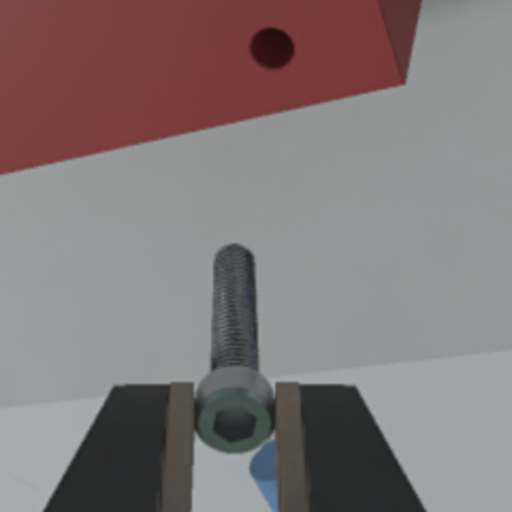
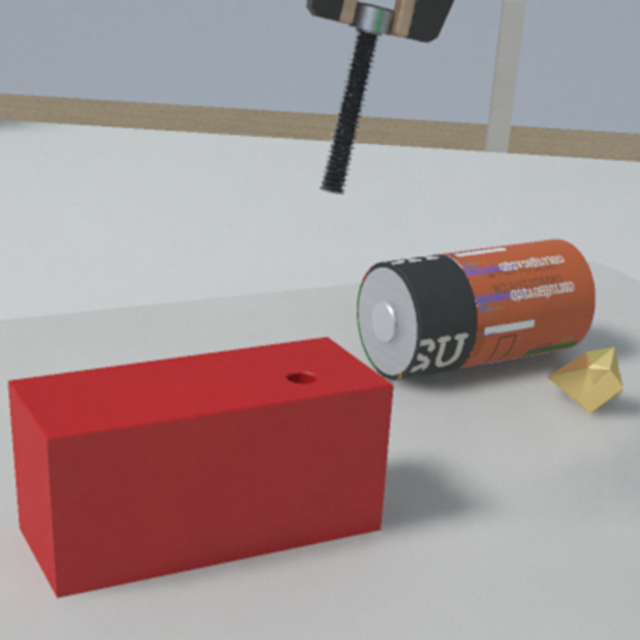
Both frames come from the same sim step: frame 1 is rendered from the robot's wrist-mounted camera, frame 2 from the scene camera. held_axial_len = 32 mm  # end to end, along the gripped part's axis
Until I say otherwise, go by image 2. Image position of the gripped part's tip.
(331, 191)
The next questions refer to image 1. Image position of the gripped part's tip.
(234, 261)
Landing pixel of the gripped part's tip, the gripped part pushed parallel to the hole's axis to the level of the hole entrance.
(290, 102)
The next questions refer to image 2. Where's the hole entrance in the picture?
(301, 377)
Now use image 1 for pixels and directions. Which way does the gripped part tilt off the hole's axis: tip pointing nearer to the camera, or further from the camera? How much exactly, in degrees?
further, 10 deg
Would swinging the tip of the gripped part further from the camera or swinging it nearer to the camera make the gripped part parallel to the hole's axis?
nearer
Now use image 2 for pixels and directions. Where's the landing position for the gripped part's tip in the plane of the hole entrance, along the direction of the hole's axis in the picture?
(319, 393)
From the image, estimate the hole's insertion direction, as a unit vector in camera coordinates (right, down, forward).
[-0.03, 0.87, 0.48]
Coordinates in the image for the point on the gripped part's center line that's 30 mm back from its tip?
(371, 20)
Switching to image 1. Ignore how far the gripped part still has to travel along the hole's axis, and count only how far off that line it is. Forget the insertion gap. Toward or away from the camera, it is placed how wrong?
Too far away from the camera
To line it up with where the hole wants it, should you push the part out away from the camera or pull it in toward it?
Pull in
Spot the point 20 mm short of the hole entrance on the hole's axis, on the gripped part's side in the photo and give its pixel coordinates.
(245, 116)
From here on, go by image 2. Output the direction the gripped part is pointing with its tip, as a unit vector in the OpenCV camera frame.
[-0.21, 0.91, 0.36]
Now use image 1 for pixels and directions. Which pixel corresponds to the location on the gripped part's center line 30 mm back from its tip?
(234, 409)
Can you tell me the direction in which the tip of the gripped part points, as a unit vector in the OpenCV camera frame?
[0.00, -0.45, 0.89]
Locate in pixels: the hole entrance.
(272, 49)
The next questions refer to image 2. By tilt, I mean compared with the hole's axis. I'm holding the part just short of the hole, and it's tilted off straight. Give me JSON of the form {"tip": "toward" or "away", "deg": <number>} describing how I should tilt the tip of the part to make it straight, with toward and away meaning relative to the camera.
{"tip": "away", "deg": 8}
